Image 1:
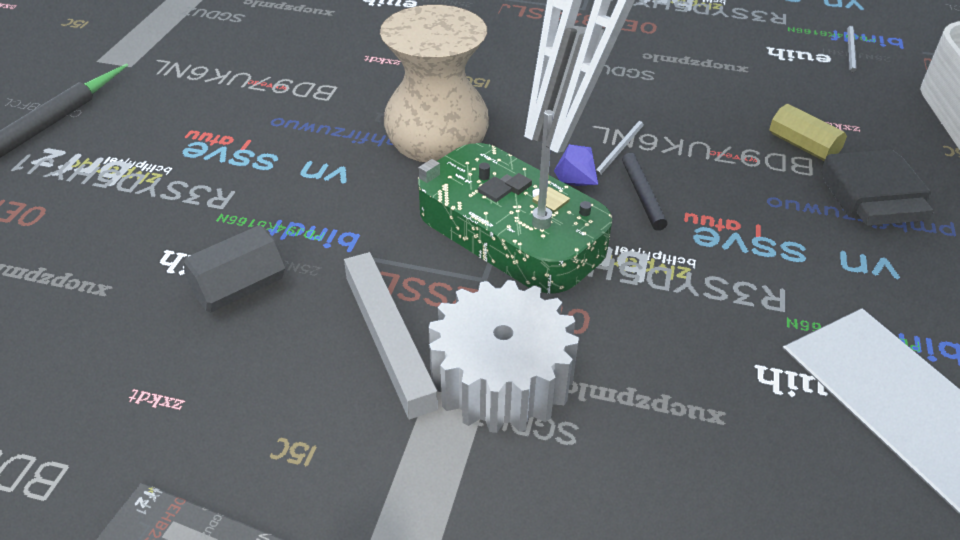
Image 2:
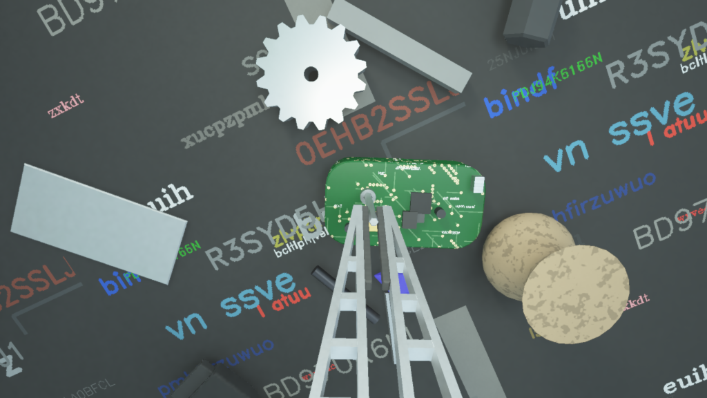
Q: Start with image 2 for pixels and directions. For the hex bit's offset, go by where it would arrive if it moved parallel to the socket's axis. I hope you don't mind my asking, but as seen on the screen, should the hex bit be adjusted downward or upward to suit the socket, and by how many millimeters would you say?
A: Downward, 1 mm
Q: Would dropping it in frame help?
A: Yes
